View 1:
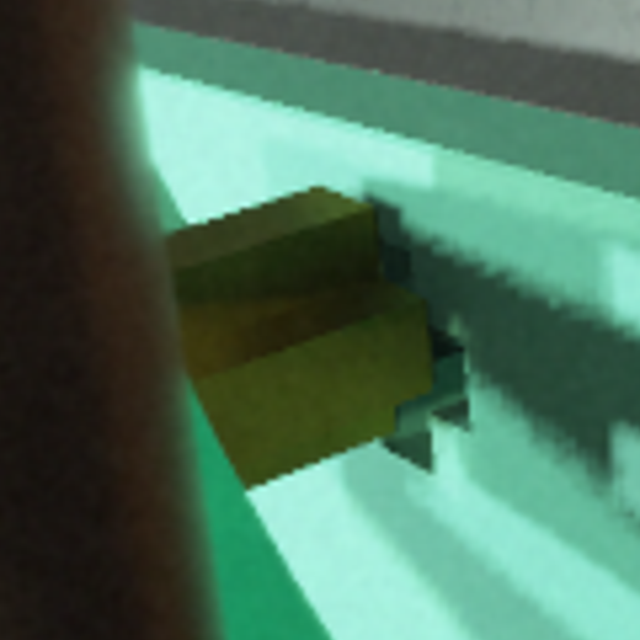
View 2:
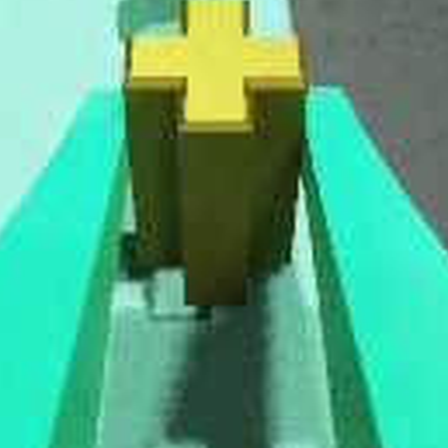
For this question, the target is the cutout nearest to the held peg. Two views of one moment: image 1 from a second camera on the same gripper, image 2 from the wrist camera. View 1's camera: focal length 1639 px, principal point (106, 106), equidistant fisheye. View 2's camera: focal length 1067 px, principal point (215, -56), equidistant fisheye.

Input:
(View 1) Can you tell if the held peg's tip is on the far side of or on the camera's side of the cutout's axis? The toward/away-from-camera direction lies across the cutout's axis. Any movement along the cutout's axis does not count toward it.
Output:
Camera's side
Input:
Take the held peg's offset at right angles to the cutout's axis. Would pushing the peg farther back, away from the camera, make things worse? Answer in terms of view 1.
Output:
No
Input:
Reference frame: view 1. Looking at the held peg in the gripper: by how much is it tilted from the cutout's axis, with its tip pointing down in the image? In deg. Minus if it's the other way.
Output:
0.0
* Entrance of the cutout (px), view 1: (395, 354)
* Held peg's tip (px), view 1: (368, 305)
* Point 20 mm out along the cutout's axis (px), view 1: (157, 442)
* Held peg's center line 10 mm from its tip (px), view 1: (250, 347)
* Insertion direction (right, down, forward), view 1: [0.90, -0.25, 0.37]
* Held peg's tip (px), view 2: (215, 246)
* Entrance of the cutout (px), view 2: (178, 255)
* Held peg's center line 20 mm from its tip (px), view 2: (215, 141)
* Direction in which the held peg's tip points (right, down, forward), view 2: [0.00, 0.76, 0.65]
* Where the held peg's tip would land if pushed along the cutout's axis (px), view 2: (215, 253)
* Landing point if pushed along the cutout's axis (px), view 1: (387, 298)
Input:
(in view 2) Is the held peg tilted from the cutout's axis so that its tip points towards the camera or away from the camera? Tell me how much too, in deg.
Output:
0.0°
